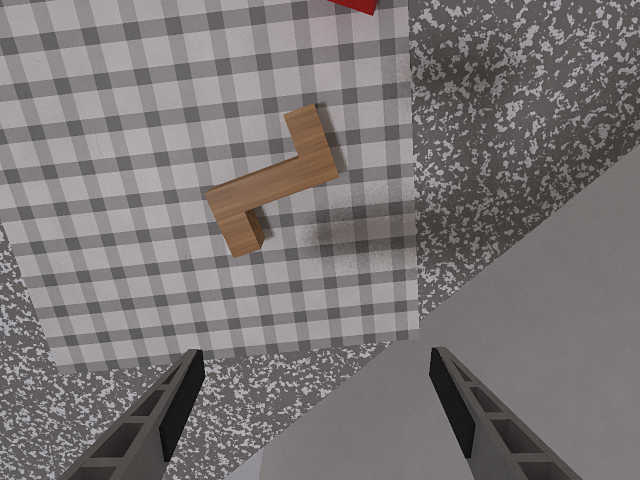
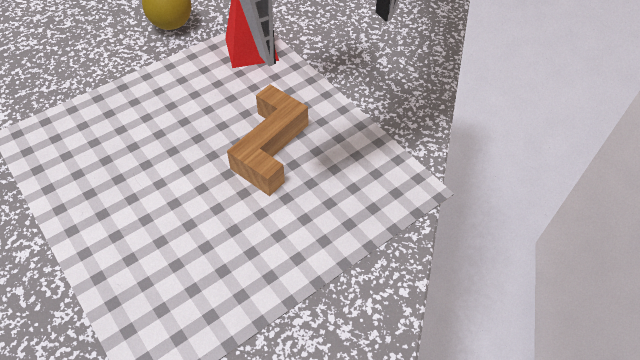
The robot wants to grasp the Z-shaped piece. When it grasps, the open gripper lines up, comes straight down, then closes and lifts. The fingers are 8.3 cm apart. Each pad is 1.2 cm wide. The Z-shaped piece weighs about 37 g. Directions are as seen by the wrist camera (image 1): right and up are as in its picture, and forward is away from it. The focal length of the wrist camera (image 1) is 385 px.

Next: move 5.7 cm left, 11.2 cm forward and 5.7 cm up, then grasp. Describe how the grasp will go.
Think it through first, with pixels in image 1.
Open fingertips: (168, 221) and (294, 221)
Their height above the table: 1.4 cm
Way in: clear.
The fingers overlap it by 1.1 cm from their tips.
Width at the pads: 2.2 cm
Once gripped, the pads press on it head-on.
Weight: about 37 g
Center of mass: (273, 182), 3.6 cm horizontally from the middle of where it's gripped
The pads can hold that.
Answer: It's held firmly, and lifts cleanly.

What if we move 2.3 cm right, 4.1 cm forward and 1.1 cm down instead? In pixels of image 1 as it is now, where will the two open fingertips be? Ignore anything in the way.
(278, 358) and (453, 356)

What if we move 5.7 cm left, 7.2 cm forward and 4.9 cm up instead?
(141, 233) and (291, 232)

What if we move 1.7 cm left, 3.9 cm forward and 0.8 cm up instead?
(193, 318) and (369, 316)

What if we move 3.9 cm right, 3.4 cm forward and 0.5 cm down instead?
(312, 349) and (494, 347)

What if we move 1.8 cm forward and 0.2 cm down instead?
(217, 353) and (417, 351)

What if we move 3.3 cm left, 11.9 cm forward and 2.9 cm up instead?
(208, 264) and (331, 263)

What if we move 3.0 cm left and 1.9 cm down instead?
(122, 415) and (348, 413)
